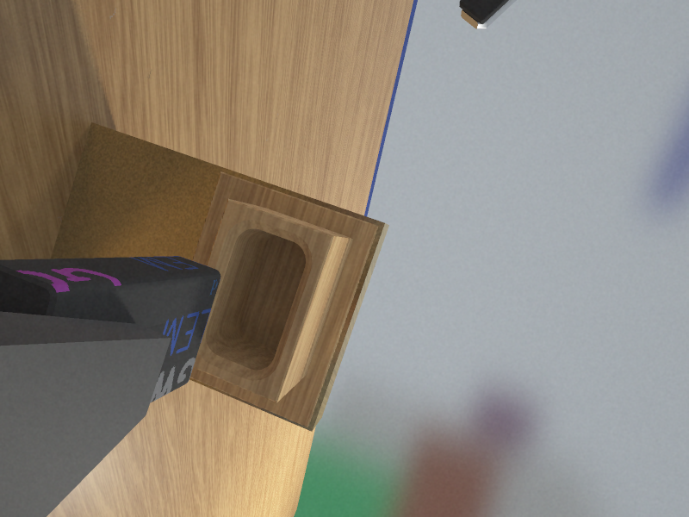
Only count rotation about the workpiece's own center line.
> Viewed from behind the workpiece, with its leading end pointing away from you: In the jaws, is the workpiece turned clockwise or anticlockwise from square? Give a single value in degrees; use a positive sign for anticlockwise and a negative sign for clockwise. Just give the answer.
1.0
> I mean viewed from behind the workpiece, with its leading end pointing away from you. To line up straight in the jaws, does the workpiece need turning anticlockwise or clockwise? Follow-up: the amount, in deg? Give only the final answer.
1.0° clockwise
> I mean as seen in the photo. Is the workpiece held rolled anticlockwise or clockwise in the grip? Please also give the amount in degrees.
1.0° anticlockwise
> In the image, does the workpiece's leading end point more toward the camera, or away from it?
away
